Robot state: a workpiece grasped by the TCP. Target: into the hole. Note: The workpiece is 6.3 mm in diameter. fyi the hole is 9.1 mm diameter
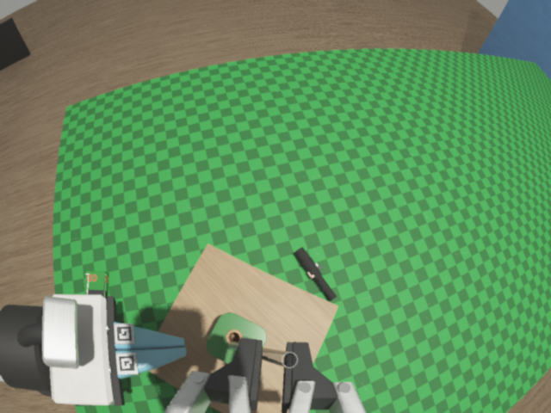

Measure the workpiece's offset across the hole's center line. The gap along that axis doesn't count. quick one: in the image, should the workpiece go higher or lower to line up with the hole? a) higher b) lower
a
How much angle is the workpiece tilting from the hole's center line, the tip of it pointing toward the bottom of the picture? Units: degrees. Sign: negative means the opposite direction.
-1
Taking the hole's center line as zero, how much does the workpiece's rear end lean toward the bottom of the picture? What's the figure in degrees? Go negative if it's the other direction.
+1
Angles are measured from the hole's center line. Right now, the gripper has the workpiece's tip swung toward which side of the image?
Left
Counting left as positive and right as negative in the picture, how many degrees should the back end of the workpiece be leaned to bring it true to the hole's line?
13°
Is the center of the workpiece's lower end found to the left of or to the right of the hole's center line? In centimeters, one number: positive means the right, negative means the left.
-0.1
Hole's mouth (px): (234, 337)
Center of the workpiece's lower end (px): (232, 345)
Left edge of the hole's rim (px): (228, 337)
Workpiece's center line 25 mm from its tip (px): (238, 346)
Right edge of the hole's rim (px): (239, 337)
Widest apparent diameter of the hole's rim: 11 px
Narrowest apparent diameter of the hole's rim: 11 px
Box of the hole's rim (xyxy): [228, 332, 239, 343]
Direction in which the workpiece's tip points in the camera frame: [-0.28, 0.40, 0.87]
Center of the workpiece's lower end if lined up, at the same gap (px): (234, 337)
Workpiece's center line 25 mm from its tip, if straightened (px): (230, 346)
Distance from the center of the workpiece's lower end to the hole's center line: 0.6 cm
